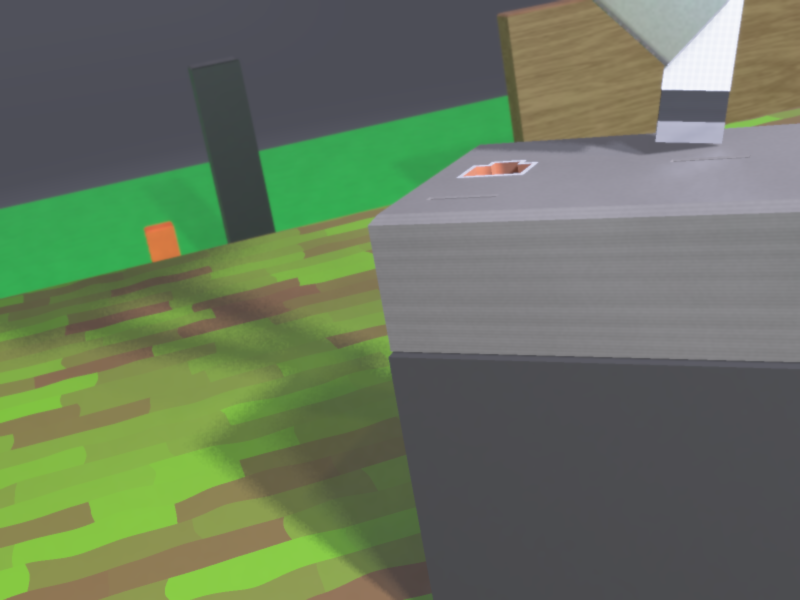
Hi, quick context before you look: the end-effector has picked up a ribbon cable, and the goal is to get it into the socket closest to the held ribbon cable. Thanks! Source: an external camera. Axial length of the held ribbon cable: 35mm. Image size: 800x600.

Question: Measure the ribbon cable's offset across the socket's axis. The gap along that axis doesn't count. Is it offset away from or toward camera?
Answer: Away
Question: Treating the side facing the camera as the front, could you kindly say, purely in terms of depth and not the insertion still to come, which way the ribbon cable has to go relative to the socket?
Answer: Toward the front
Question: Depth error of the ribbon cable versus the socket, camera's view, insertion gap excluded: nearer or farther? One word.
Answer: farther
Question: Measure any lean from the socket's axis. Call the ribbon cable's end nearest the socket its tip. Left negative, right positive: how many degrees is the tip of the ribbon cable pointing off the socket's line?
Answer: -12°
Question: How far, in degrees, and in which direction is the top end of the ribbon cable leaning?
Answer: 12° to the right
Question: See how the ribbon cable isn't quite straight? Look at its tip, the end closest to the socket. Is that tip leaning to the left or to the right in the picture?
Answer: Left
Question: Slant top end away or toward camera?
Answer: away
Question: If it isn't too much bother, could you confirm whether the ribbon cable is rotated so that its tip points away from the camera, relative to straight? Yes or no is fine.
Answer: Yes
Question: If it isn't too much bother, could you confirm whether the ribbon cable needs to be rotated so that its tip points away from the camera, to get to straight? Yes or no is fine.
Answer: No
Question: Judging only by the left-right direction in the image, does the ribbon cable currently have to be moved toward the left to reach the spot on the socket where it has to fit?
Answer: No
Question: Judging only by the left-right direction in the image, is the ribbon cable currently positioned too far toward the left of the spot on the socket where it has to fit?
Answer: Yes
